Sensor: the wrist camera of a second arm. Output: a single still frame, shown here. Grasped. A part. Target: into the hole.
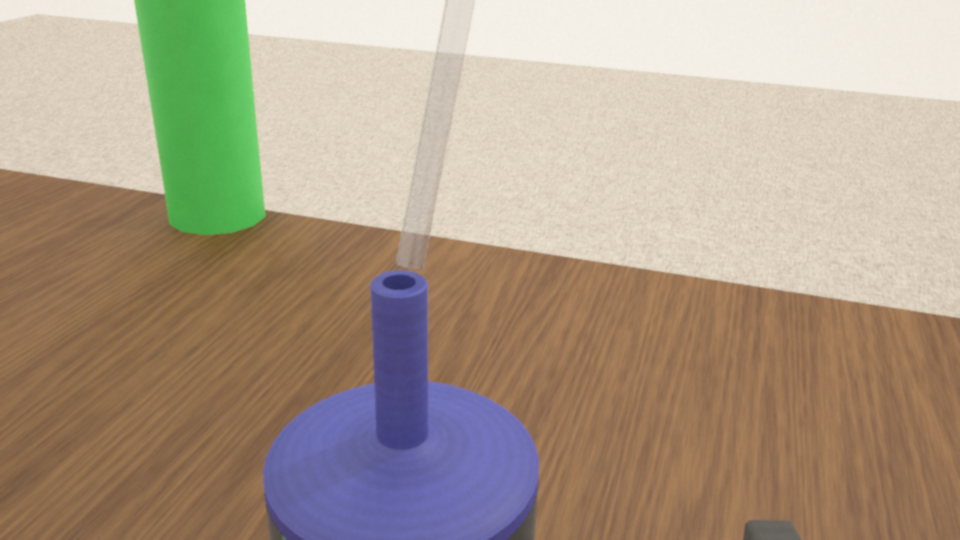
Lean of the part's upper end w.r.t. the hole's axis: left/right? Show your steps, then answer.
Lower end at (409, 265)
30 mm back along its center line: (444, 82)
If it were straight, that would be at (406, 84)
The difference has a component of 39.4 px right
At about 6.54 px/mm, that's 39.4 / 6.54 = 6.0 mm
Its upper end leans asin(6.0 / 30) = 12° that way, so its lower end points left
Final answer: Right
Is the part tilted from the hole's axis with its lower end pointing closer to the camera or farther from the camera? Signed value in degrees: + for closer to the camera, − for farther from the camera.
14
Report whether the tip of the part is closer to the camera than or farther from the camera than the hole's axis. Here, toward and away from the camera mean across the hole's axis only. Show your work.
Lower end at (409, 265), hole at (399, 282)
Gap along the axis ≈ 2.5 mm
Pushed straight in, it lands at (409, 279)
Its miss has a component of 2.8 px farther from the camera
Scale that way ≈ 2.8 px/mm
Offset = 2.8 / 2.8 = 1.0 mm
Final answer: Farther
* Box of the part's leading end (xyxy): [395, 261, 423, 269]
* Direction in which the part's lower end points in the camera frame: [-0.20, 0.96, 0.20]
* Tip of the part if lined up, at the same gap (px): (398, 268)
